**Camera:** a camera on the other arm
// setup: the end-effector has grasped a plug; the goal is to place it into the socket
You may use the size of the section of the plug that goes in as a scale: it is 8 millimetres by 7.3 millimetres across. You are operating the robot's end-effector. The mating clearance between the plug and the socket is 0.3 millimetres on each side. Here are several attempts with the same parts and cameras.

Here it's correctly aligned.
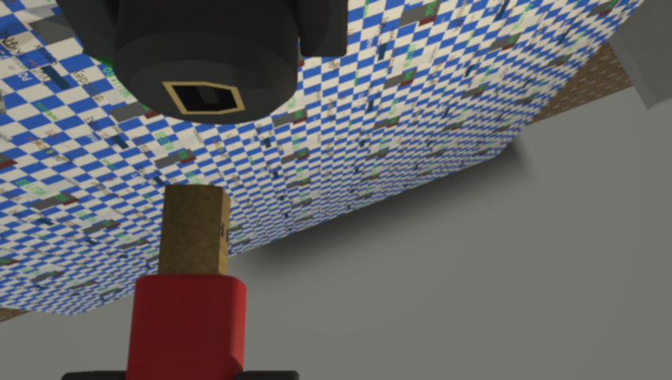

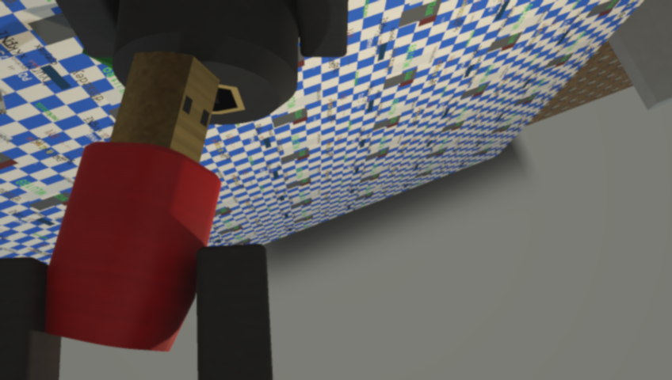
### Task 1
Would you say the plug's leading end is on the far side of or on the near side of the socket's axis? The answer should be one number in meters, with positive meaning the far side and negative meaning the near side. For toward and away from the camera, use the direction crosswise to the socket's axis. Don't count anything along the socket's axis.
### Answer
-0.0129

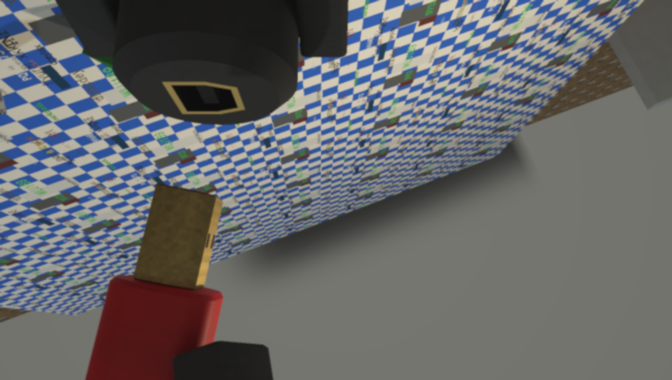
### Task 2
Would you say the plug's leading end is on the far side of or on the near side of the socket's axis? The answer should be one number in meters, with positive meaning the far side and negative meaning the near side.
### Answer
-0.0035

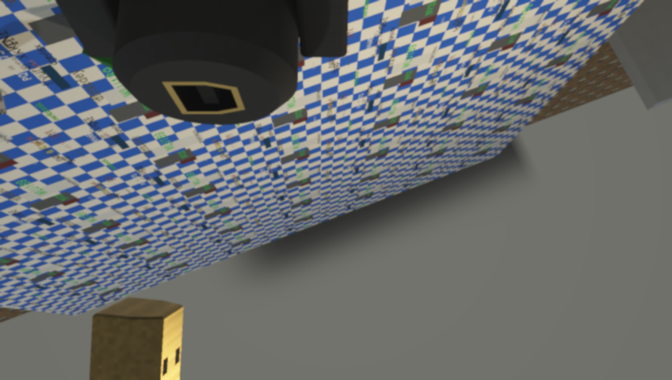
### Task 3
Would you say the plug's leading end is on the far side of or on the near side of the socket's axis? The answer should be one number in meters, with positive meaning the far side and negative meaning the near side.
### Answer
-0.0085

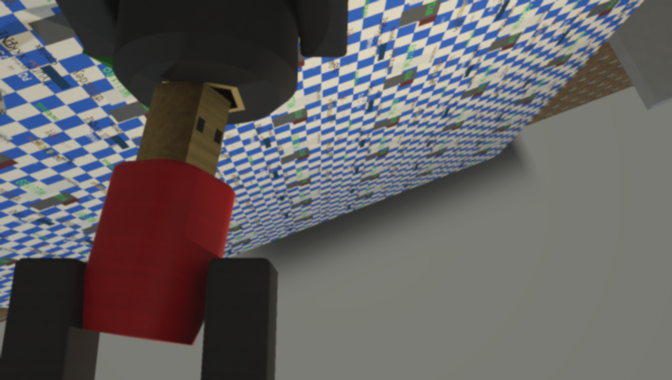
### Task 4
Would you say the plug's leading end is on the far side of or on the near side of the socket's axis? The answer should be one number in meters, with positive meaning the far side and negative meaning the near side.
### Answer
-0.0042

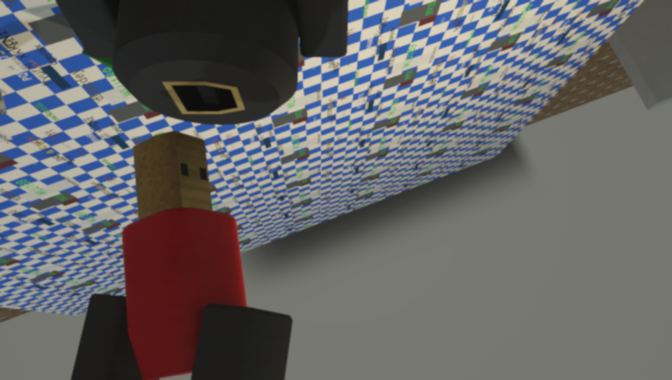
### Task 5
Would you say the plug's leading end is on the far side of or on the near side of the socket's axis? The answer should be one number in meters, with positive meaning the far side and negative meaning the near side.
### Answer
0.0041

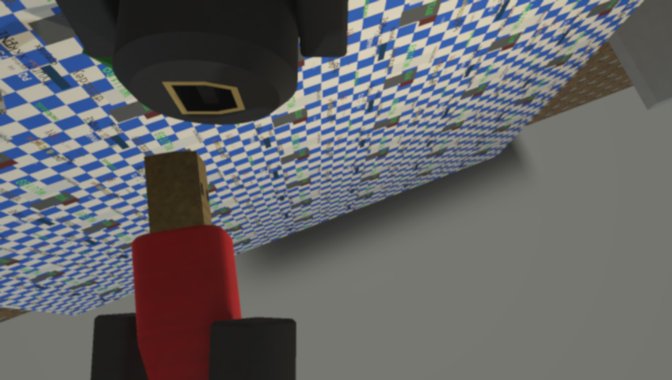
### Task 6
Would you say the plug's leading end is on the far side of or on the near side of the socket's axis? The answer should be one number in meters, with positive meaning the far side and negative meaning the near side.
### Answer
0.0076

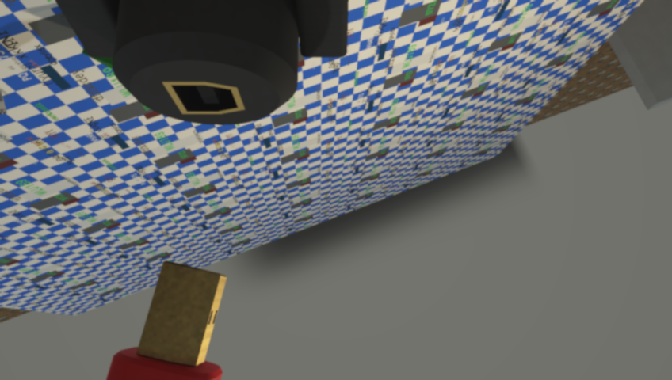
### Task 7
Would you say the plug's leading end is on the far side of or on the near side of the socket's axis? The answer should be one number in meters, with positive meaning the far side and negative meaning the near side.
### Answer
0.0017
